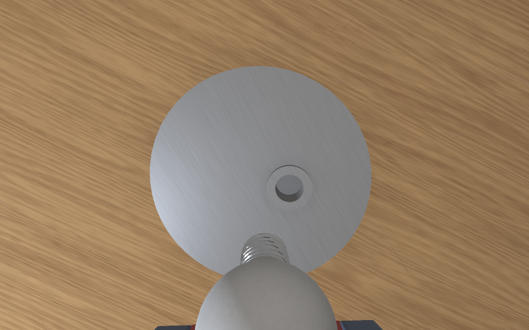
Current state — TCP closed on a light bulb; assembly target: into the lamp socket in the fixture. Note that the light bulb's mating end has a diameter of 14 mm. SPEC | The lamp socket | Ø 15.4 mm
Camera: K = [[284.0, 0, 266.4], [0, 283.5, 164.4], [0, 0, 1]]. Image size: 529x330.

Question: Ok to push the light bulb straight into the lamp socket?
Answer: Not yet. Swing the light bulb's back end 4° left, pivoting on its leading end. Move the light bulb 9.0 mm right and 0.5 mm towards the camera. Then guide it straight in.
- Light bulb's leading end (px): (264, 253)
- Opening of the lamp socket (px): (289, 188)
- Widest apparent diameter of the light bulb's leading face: 45 px
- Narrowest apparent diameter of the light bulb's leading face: 41 px
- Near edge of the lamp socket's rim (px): (289, 174)
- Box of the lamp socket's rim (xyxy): [275, 174, 303, 202]
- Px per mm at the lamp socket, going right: 1.9
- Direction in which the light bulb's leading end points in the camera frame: [-0.02, -0.19, 0.98]
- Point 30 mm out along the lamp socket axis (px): (291, 206)
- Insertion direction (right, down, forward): [0.05, -0.19, 0.98]
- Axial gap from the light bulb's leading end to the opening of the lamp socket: 71.3 mm
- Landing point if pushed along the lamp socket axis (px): (272, 189)
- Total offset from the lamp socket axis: 9.0 mm
